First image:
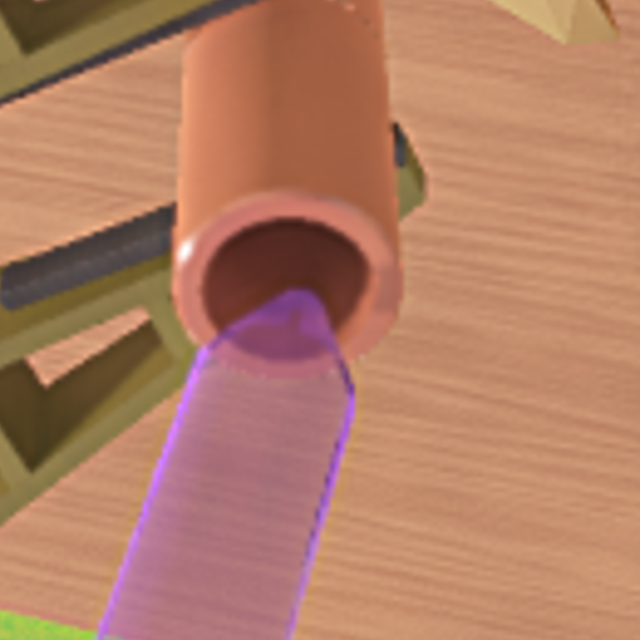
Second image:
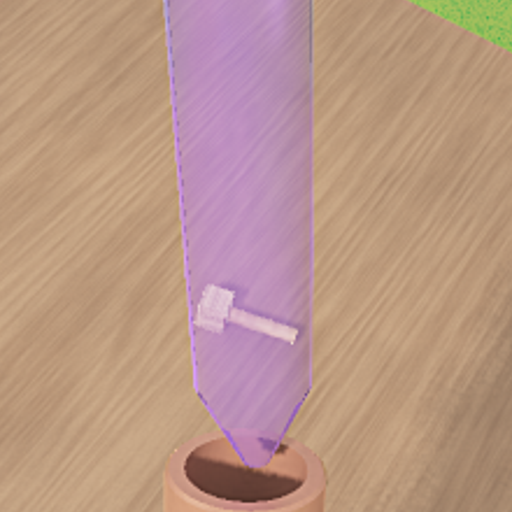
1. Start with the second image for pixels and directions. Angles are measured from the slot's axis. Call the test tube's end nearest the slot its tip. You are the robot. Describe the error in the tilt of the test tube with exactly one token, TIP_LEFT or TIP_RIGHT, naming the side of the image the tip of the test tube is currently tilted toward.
TIP_RIGHT
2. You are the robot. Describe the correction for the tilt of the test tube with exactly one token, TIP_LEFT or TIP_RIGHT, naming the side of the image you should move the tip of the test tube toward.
TIP_LEFT
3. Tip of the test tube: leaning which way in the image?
Right
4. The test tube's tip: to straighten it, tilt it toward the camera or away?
Toward, by 11°.
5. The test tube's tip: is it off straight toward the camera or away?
Away, by 11°.
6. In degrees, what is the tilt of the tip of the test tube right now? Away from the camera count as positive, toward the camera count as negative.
+11°
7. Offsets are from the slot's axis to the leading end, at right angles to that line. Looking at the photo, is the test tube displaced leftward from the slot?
No
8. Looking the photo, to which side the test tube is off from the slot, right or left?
Right
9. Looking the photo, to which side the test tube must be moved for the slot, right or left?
Left
